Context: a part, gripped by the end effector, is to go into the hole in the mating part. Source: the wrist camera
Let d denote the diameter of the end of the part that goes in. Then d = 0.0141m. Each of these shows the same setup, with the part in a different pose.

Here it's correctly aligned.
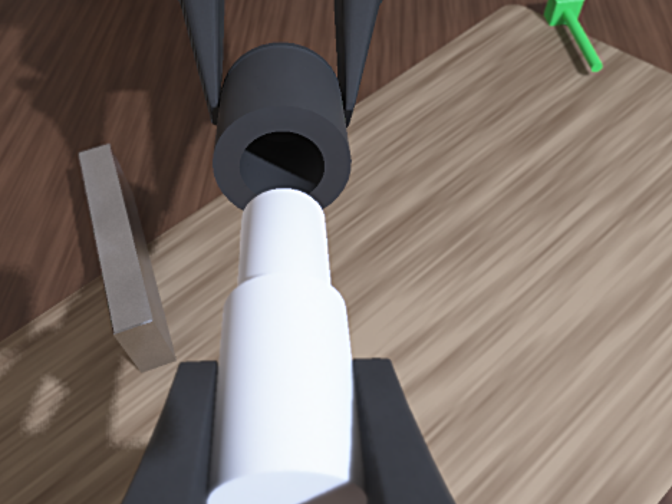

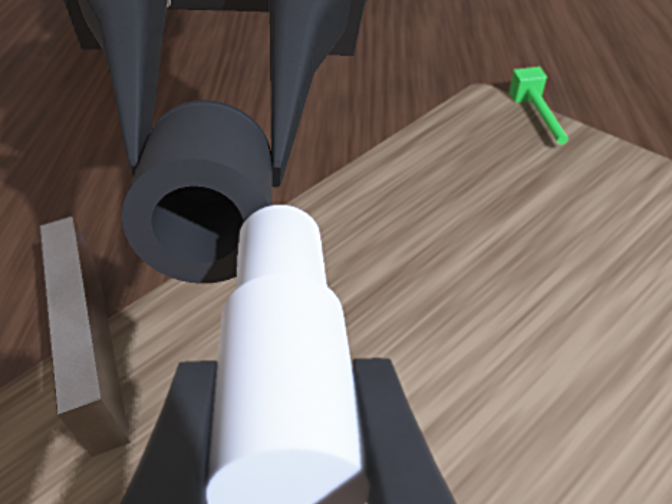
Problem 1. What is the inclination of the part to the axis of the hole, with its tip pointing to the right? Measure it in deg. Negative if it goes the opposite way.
0
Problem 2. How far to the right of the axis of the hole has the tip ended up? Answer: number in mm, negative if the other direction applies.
14
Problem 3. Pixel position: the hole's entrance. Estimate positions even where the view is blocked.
(198, 226)
